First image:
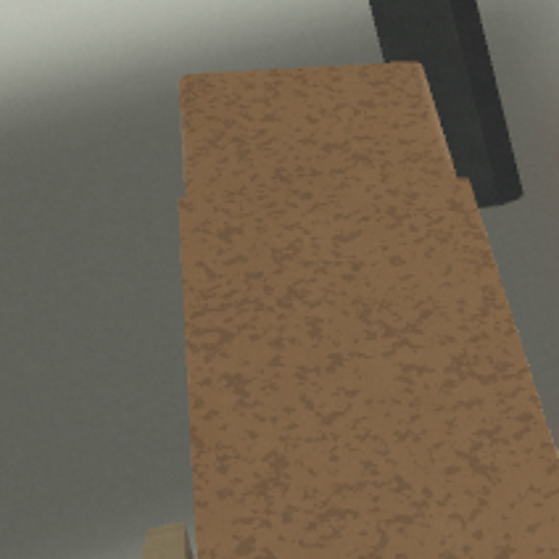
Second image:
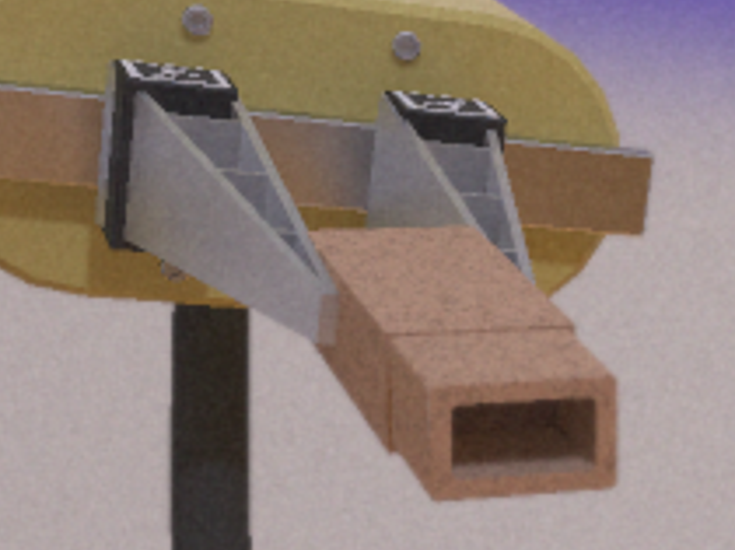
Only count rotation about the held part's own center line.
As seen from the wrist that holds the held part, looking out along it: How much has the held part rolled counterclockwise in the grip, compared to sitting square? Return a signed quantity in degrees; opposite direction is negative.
-7
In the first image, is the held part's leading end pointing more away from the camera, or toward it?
Away
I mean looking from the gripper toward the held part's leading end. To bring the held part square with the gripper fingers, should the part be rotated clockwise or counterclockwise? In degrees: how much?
Counterclockwise, 7°
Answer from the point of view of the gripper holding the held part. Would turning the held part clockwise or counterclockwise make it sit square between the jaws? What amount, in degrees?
Counterclockwise, 7°
